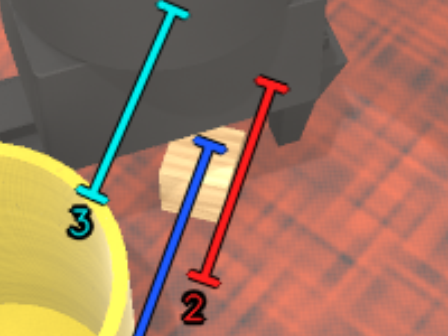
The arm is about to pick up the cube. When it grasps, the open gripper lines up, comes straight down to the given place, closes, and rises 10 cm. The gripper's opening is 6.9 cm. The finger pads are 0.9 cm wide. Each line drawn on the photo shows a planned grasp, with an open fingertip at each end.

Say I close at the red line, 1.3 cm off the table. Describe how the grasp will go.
It's held firmly, and lifts cleanly.
